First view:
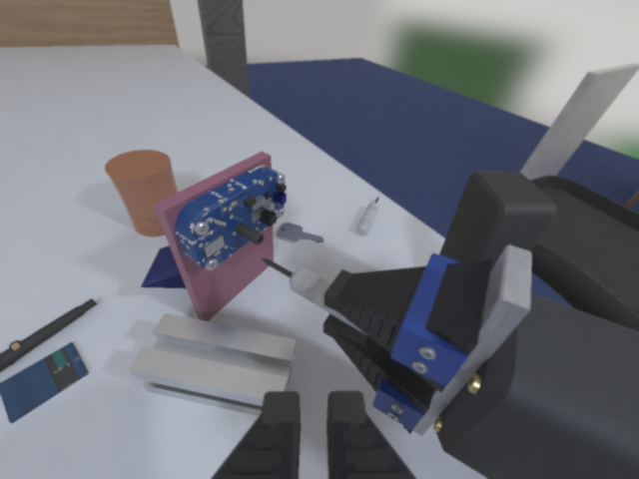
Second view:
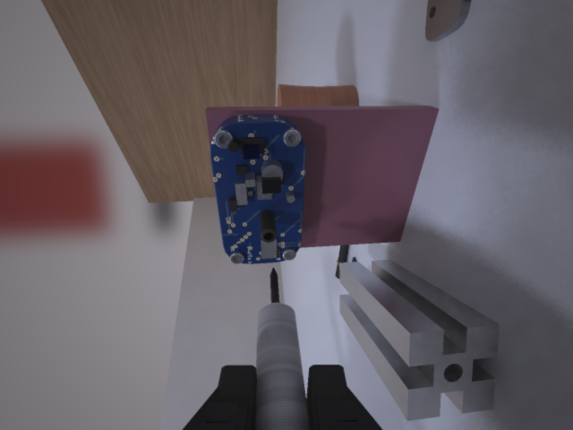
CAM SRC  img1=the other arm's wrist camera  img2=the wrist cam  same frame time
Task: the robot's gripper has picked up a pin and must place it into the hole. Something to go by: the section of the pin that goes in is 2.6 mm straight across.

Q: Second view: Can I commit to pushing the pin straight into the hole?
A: No. Shift the pin 8 mm to the near side. Then slide it straight in.
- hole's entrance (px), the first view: (260, 239)
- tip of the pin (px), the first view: (261, 258)
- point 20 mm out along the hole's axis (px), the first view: (292, 258)
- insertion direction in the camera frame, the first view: [-0.83, -0.44, 0.34]
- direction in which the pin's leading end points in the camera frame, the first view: [-0.84, -0.41, 0.36]
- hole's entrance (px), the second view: (268, 236)
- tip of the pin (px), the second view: (273, 267)
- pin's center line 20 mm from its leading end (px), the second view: (276, 313)
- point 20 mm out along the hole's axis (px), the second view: (272, 275)
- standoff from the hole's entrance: 8 mm
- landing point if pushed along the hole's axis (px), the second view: (271, 253)
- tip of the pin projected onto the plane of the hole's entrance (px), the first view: (248, 250)
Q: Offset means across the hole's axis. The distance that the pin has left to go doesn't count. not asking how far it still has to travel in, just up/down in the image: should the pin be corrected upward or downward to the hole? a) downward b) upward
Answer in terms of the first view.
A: b
